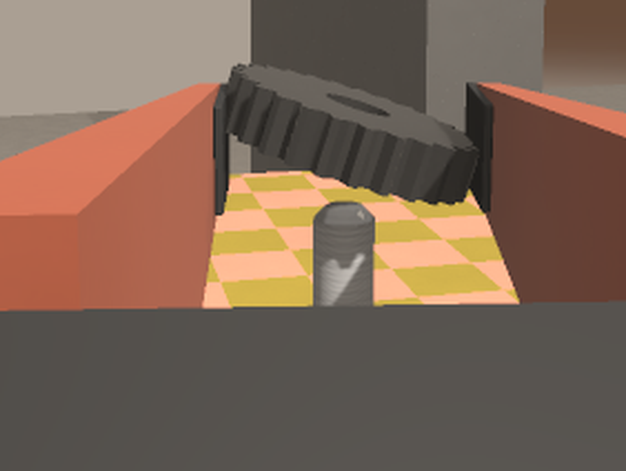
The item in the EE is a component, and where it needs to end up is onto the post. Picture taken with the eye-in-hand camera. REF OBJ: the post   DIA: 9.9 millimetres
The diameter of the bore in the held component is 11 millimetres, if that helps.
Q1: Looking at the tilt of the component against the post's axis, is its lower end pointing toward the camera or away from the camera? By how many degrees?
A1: toward, 1°
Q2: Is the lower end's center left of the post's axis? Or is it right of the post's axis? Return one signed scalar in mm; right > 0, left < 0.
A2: -0.5
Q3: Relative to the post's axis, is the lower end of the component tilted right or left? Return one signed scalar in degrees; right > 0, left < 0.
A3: -17
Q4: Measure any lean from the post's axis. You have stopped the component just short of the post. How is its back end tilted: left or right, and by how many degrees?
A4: Right, 17°
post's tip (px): (344, 205)
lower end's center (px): (341, 156)
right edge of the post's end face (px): (362, 205)
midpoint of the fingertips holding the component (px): (348, 131)
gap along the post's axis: 7.9 mm
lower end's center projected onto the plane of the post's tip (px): (341, 204)
